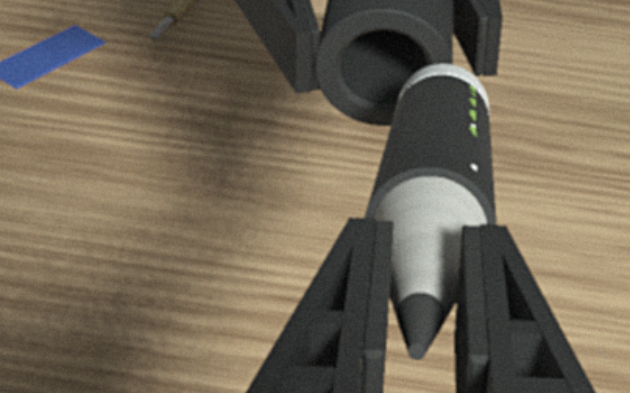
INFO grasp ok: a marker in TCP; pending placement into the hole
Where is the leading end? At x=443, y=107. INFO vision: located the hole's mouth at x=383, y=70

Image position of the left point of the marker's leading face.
x=403, y=105
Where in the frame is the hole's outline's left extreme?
x=339, y=68
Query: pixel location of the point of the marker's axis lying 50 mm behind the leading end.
x=434, y=192
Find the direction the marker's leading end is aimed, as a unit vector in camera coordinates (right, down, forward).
[0.03, -0.10, 0.99]
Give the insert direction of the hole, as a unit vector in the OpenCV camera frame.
[0.01, -0.45, 0.89]
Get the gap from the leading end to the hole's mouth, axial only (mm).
13.4 mm
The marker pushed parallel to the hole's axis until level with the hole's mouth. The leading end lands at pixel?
x=443, y=68
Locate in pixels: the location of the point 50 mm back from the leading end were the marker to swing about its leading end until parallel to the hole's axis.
x=441, y=306
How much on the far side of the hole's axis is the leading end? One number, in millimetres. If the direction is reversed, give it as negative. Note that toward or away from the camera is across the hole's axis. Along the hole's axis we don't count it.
-1.2
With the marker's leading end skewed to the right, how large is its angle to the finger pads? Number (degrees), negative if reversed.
+2.5
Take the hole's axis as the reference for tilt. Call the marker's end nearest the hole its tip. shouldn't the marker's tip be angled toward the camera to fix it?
yes
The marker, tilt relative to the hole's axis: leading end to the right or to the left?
Right
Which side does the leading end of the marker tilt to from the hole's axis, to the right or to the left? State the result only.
Right
